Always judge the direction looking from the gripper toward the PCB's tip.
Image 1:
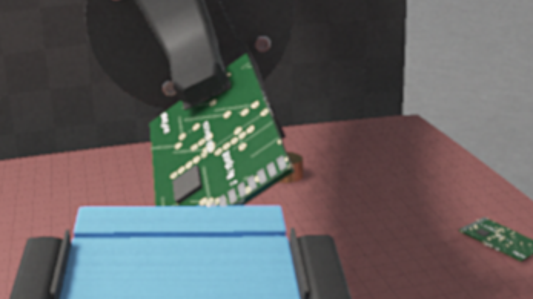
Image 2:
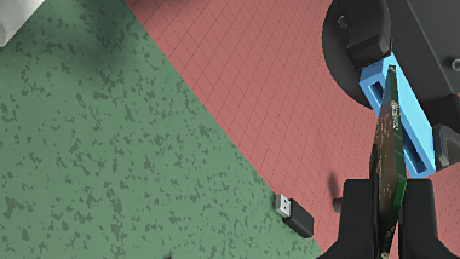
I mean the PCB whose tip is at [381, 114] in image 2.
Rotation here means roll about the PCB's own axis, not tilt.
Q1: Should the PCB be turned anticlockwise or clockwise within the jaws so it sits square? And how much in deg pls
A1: 11.0° anticlockwise
